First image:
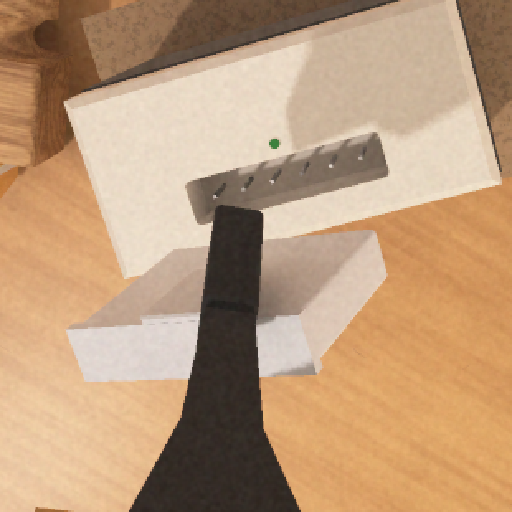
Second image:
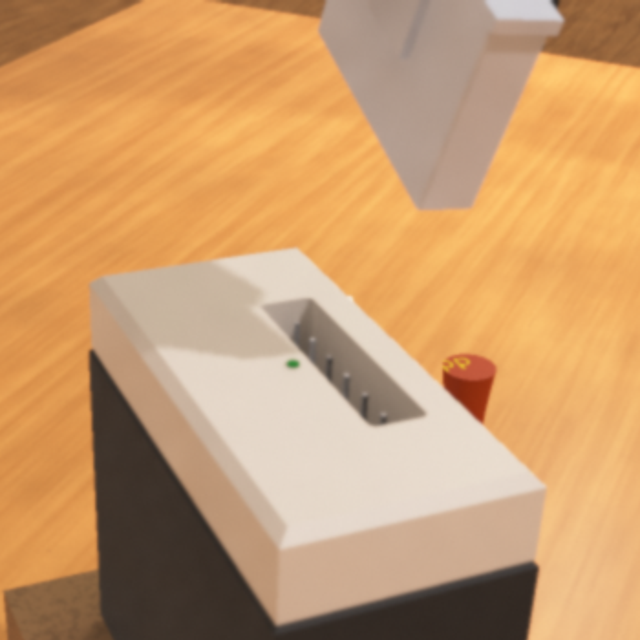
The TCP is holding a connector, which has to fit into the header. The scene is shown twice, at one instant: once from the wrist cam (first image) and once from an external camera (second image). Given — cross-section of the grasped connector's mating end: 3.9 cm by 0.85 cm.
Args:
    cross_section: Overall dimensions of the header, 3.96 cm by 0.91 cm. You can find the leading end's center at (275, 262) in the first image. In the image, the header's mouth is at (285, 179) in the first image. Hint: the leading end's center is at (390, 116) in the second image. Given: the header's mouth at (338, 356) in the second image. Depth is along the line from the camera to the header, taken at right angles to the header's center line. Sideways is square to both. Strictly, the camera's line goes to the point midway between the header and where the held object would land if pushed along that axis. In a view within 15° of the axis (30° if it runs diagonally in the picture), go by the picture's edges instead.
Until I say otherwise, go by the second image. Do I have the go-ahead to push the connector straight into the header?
No. Swing the connector's tail end 13 degrees left and 16 degrees to the far side, pivoting on its leading end. Move the connector 5.1 mm left and 4.3 mm to the near side. Then push it straight in.
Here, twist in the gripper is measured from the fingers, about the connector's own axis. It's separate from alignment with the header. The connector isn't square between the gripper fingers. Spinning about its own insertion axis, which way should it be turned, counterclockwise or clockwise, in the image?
clockwise
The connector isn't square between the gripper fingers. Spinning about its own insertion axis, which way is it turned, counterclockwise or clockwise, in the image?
counterclockwise
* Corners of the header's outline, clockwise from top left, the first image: (183, 182), (377, 130), (390, 176), (197, 226)
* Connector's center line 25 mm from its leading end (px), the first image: (199, 336)
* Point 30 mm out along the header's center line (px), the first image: (260, 219)
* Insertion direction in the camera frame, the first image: [0.13, -0.25, 0.96]
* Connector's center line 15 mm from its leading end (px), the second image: (424, 22)
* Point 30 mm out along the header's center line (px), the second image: (350, 163)
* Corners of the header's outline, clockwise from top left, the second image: (258, 305), (311, 296), (430, 415), (370, 427)
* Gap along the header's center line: 35.5 mm
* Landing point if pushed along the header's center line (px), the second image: (373, 345)
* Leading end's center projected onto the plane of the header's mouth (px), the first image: (302, 209)
